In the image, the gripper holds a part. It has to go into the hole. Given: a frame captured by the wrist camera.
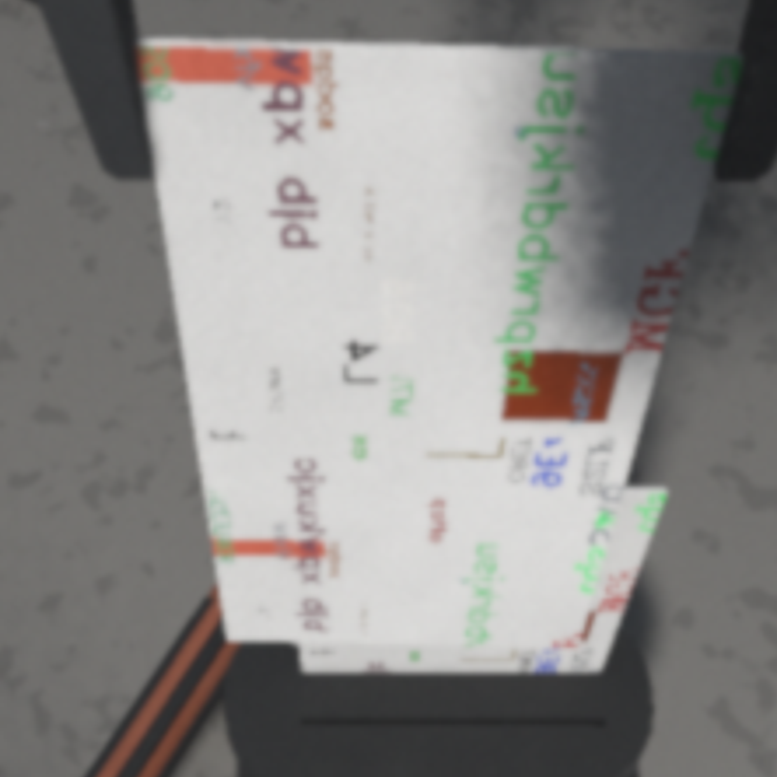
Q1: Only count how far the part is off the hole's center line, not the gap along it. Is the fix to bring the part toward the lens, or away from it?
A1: Away from the lens, 1.3 mm.
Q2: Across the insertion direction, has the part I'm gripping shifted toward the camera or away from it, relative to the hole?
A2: It has shifted toward the camera.
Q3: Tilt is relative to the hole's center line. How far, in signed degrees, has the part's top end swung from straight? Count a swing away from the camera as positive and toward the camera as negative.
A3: +8°
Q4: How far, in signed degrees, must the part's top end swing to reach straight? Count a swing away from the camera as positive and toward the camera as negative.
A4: -8°
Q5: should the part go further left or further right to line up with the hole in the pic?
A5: further right
